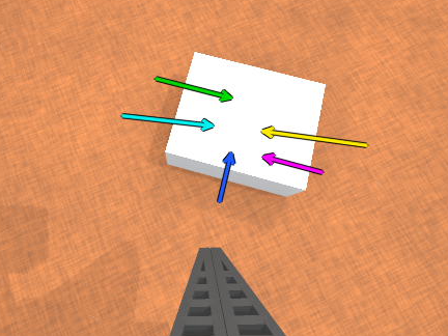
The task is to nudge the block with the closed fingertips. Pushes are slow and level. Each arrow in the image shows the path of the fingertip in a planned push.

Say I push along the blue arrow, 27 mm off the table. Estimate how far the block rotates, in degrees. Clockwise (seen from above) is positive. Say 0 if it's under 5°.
0
